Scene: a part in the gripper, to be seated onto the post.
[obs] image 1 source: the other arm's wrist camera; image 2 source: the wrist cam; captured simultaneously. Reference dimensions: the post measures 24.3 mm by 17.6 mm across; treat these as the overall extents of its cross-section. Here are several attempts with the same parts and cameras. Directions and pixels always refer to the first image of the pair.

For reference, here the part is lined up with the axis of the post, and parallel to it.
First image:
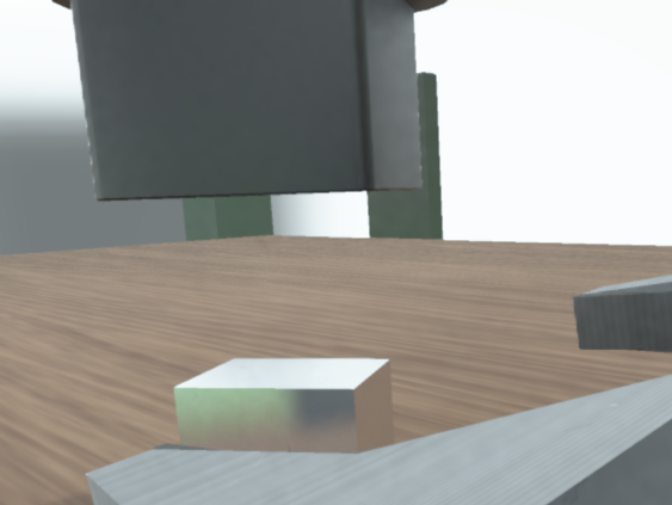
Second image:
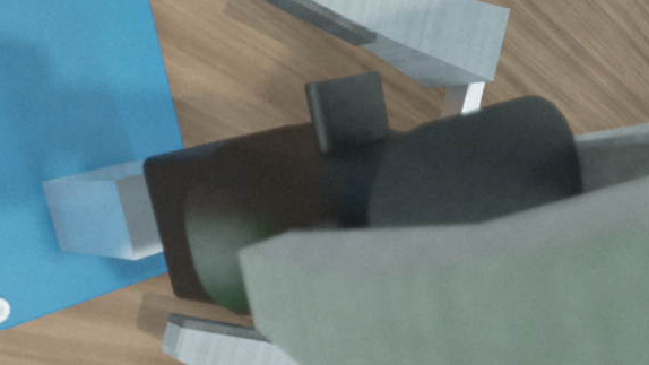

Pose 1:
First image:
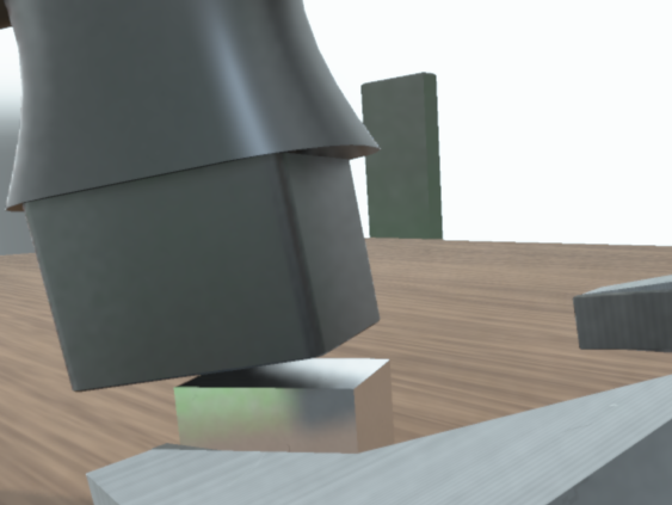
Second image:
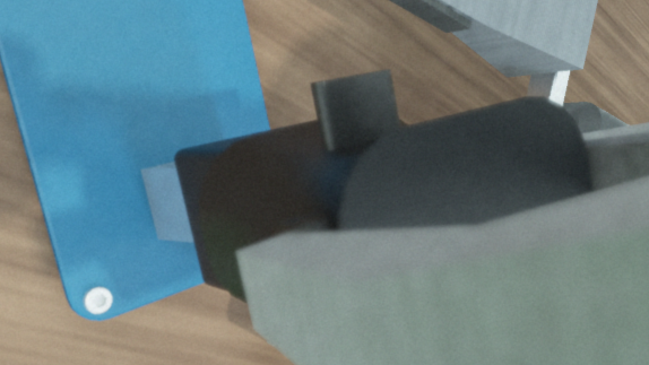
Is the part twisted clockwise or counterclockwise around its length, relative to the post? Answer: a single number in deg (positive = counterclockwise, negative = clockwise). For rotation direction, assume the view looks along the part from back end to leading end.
0

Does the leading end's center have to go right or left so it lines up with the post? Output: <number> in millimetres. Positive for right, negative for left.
+6

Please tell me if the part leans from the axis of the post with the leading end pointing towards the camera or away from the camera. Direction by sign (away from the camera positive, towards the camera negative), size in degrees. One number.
-3
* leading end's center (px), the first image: [239, 353]
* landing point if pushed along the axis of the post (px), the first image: [240, 371]
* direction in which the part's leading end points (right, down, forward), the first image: [0.17, 0.97, 0.18]
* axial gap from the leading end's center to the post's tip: 3 mm

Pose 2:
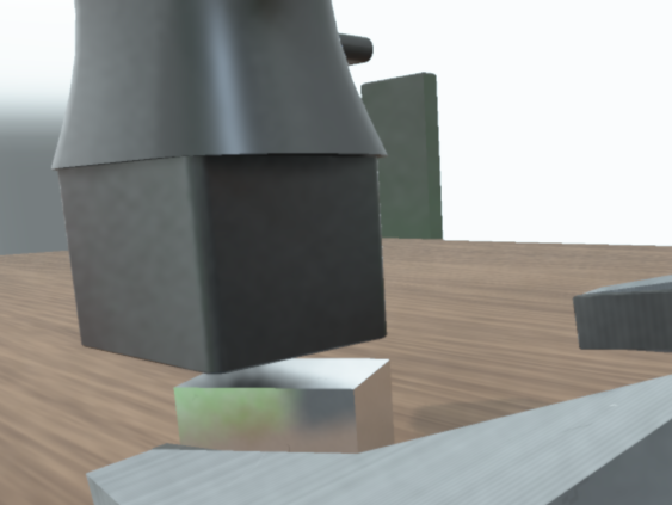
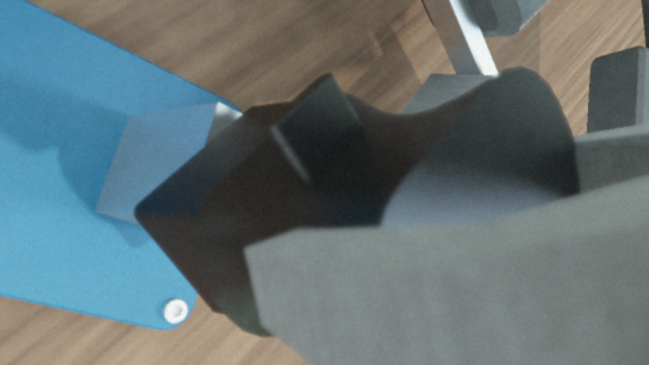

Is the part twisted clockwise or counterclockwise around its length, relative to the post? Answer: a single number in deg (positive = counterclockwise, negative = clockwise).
-31

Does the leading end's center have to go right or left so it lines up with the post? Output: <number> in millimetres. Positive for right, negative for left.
+7

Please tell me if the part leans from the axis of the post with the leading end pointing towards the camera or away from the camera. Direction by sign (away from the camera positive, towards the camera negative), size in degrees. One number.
0
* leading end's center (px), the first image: [233, 341]
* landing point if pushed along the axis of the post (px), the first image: [236, 371]
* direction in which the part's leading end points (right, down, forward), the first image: [0.04, 0.98, 0.21]
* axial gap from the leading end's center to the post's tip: 4 mm
